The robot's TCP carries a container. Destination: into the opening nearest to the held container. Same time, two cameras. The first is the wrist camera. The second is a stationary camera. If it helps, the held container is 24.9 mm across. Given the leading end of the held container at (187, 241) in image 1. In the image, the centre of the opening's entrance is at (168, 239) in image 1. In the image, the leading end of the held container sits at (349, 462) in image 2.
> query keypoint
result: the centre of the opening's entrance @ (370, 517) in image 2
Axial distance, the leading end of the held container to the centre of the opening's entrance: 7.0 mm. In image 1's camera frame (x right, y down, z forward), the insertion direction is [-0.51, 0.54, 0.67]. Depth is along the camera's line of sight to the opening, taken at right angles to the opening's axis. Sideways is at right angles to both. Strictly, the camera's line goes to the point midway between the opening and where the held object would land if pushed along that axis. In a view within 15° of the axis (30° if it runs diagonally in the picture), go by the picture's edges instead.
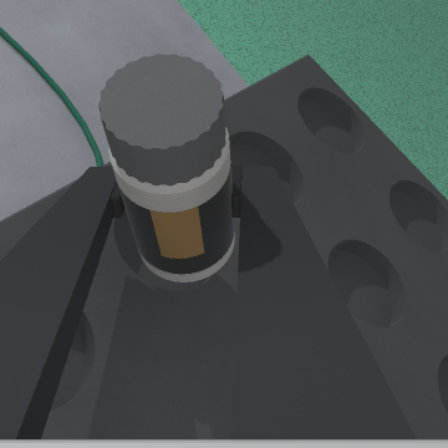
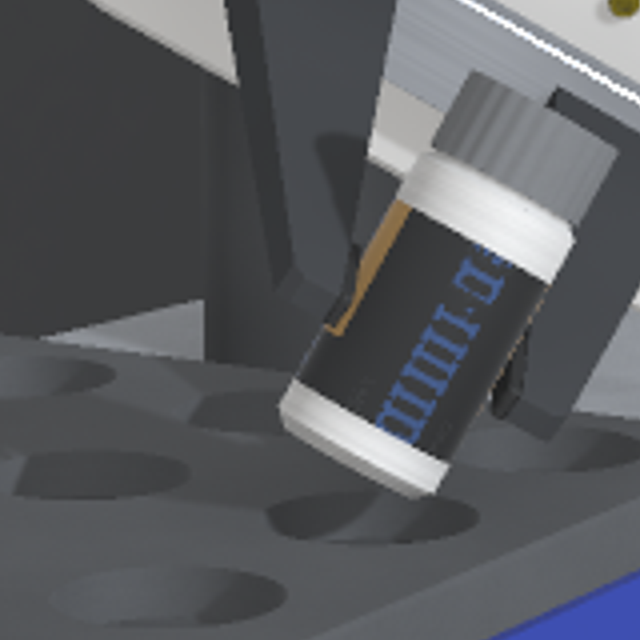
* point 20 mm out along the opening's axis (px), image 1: (202, 199)
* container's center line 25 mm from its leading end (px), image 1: (177, 189)
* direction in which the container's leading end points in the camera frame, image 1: [0.00, 0.54, 0.84]
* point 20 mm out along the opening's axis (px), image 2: (369, 377)
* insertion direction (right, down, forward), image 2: [0.00, 0.97, 0.24]
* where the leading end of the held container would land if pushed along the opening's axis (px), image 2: (349, 510)
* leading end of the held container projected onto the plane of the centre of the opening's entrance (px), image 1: (175, 254)

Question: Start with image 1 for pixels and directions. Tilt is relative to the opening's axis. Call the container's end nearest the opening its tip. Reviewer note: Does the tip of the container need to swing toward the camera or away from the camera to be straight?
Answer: The tip needs to swing 22° toward the camera.

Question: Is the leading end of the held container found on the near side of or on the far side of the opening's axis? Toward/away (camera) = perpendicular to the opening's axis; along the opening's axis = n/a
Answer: near side

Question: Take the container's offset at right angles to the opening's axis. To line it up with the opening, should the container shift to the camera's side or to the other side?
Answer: the other side

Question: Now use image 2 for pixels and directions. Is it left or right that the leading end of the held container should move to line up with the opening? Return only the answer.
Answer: right

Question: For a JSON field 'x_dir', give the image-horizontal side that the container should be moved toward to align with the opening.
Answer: right
